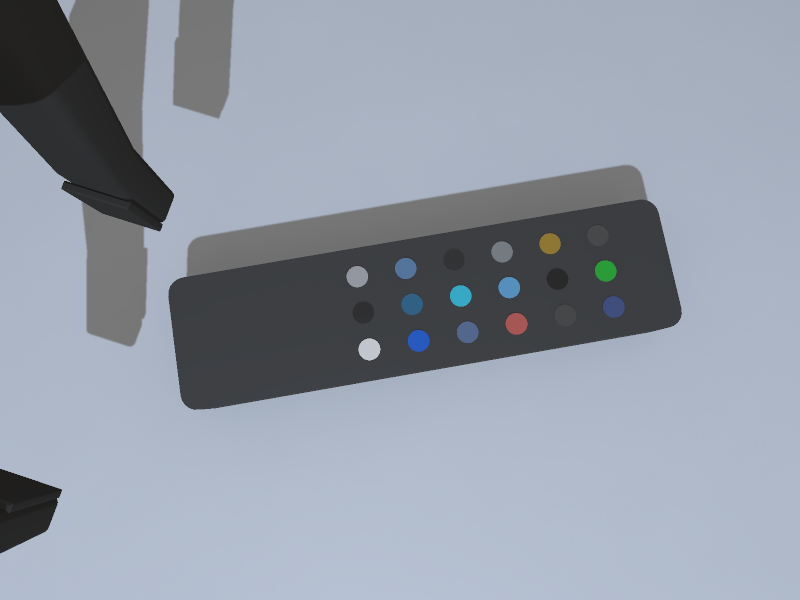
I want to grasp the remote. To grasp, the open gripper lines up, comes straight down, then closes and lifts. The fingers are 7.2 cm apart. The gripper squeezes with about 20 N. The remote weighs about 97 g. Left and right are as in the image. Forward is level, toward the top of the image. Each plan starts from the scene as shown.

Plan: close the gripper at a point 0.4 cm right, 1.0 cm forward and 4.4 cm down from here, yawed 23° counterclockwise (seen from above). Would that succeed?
No

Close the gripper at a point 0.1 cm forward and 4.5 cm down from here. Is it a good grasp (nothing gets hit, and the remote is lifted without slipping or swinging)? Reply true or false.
false

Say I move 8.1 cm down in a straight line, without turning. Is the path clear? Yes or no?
No

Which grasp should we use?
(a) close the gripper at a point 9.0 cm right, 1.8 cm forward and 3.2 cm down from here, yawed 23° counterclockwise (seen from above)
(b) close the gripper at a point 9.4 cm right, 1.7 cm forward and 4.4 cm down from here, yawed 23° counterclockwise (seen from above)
(b)

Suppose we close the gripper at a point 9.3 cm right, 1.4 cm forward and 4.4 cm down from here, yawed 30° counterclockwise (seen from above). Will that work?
Yes.

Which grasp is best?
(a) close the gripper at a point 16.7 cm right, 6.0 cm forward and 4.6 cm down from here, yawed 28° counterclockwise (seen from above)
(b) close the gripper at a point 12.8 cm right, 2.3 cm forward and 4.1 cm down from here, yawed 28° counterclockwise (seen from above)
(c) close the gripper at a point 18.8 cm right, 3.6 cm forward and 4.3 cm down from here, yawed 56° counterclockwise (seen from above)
(b)

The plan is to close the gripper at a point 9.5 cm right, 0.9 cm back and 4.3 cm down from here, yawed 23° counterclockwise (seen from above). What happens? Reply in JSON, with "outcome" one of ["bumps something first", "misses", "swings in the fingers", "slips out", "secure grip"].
{"outcome": "bumps something first"}

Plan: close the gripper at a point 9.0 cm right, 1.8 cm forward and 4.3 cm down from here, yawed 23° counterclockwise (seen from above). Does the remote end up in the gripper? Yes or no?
Yes

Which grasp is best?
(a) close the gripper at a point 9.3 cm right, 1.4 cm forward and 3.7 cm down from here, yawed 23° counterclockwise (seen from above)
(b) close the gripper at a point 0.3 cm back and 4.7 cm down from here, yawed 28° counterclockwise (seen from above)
(a)

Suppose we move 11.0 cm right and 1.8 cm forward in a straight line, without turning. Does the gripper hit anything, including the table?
No

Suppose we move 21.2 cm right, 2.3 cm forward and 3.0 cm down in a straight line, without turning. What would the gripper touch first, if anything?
Nothing
